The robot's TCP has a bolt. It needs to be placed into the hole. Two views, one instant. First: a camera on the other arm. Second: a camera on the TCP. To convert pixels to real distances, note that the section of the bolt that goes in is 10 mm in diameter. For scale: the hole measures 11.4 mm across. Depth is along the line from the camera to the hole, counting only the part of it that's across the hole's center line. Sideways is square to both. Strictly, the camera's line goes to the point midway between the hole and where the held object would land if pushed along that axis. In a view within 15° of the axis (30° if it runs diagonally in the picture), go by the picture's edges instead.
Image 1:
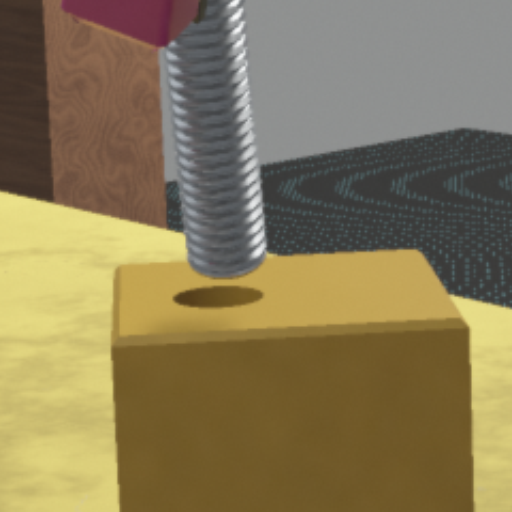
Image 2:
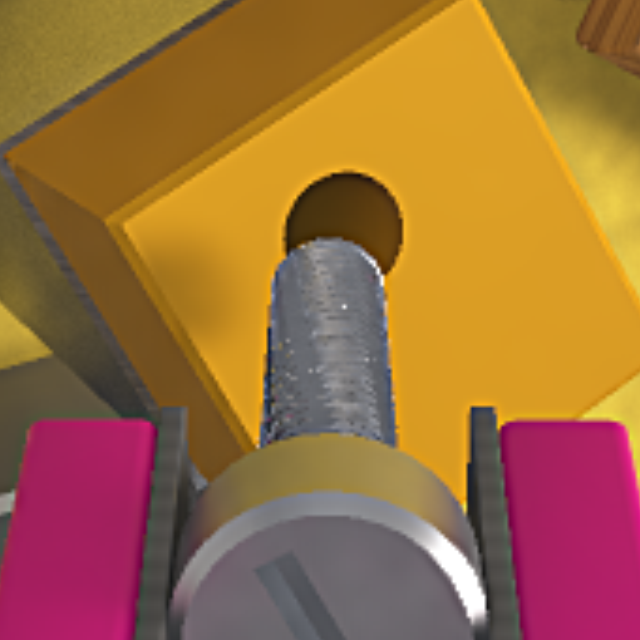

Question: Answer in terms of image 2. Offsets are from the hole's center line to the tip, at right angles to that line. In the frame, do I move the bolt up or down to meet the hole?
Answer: up

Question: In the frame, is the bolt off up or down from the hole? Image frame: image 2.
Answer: down

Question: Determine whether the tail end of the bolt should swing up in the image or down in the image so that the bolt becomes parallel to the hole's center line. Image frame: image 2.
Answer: up

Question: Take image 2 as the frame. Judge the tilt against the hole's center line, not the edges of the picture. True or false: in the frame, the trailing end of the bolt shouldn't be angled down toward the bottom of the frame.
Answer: True

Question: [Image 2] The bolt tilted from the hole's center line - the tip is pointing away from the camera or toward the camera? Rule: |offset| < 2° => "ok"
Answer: away

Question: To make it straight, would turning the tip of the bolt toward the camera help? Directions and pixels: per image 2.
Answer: Yes

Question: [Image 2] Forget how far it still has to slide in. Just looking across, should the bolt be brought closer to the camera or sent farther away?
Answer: farther away

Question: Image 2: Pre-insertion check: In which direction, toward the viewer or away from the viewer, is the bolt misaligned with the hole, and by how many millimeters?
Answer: Toward the viewer, 1.5 mm
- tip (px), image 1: [227, 258]
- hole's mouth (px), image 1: [218, 296]
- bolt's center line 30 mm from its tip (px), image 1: [205, 41]
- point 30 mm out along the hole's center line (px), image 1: [207, 57]
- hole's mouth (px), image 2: [343, 235]
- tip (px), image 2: [327, 290]
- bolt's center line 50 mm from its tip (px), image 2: [327, 556]
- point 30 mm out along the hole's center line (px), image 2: [485, 303]
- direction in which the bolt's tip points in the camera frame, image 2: [0.00, -0.23, 0.97]
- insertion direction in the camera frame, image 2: [-0.35, -0.09, 0.93]
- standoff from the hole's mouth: 6.0 mm
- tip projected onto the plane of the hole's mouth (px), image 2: [304, 277]
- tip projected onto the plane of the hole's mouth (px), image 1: [229, 306]
